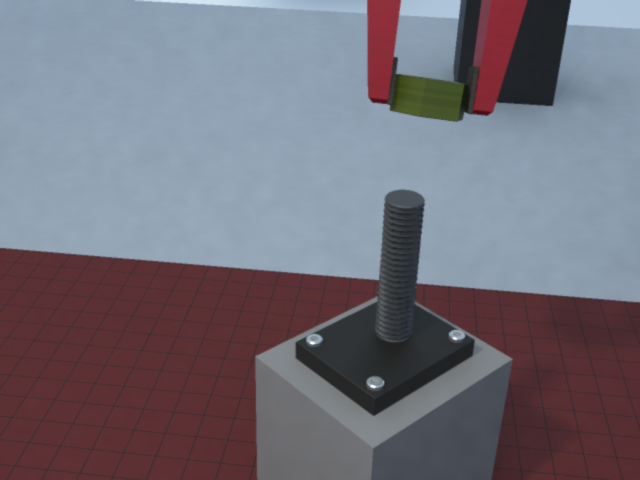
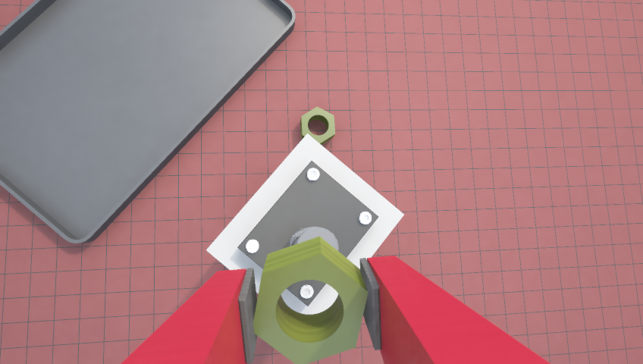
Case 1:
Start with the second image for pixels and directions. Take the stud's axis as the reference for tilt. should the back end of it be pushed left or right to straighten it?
right

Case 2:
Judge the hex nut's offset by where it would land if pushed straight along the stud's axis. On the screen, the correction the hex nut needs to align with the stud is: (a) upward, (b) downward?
(a) upward

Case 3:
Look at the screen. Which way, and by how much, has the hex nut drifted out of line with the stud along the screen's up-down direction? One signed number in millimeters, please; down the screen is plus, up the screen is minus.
+9.0 mm

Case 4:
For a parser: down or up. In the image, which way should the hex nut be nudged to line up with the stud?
up

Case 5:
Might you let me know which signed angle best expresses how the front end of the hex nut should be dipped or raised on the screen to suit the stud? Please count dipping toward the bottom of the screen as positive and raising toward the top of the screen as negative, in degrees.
+17.3°

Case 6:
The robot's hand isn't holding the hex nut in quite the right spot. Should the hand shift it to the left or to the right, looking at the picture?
It should shift it to the right.

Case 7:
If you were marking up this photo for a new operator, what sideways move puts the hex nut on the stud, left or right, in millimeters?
Right, 5.1 mm
